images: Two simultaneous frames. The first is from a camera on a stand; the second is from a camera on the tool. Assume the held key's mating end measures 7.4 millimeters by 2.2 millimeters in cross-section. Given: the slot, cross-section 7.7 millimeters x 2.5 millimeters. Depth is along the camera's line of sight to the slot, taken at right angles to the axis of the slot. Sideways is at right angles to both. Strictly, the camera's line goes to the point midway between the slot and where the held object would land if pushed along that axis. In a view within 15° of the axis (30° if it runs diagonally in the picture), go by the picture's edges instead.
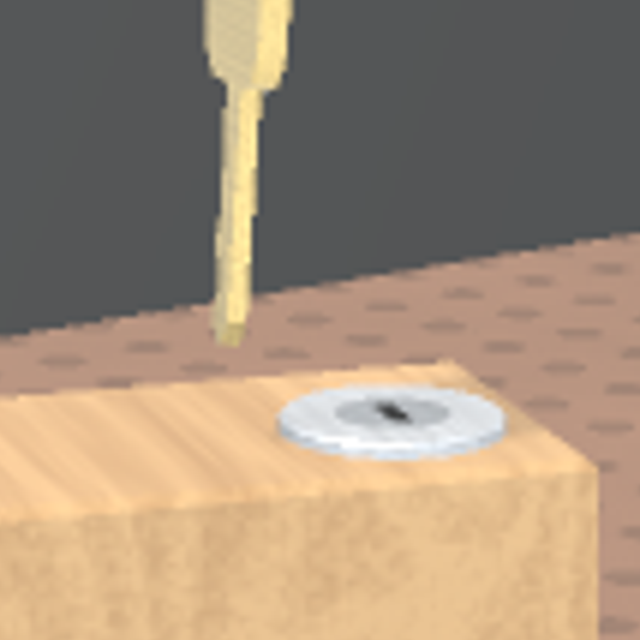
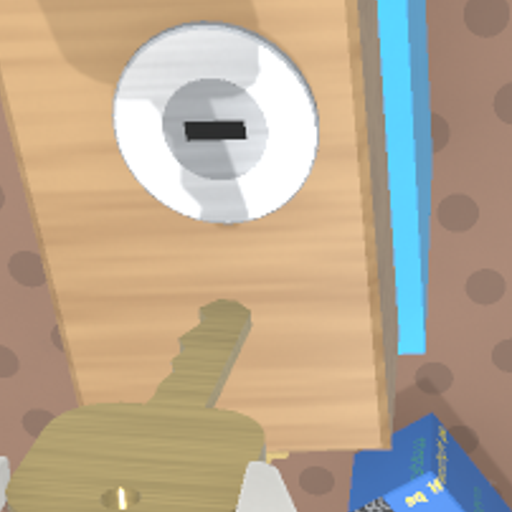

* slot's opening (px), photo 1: (392, 413)
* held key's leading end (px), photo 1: (226, 343)
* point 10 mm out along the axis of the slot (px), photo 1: (393, 329)
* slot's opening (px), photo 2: (215, 130)
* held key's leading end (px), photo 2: (228, 307)
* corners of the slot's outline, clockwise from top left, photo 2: (183, 122), (244, 119), (247, 139), (186, 141)
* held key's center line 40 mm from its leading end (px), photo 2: (144, 468)
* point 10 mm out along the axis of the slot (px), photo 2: (203, 163)
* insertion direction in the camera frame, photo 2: [0.02, -0.62, 0.79]
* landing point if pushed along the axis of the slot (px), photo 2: (238, 271)
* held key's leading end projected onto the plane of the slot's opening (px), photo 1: (227, 427)

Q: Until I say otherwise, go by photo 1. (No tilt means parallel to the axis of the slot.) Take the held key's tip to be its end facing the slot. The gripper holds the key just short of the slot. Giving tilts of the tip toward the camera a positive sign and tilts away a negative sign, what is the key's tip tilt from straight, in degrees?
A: +5°

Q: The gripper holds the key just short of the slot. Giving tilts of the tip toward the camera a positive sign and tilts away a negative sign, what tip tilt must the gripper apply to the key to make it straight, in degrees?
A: -5°

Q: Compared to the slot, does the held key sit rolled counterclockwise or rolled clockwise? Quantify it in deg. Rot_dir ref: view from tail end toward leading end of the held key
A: clockwise, 4°

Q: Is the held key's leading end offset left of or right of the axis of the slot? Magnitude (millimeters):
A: left, 18.7 mm

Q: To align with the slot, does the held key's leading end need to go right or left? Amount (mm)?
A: right, 18.7 mm

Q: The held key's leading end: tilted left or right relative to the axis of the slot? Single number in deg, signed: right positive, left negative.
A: -4

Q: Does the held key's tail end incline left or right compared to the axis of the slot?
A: right

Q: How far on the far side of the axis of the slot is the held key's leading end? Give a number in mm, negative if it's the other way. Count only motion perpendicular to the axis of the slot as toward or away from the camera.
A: -6.5

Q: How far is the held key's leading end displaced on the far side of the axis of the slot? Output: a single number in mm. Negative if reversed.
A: -6.5
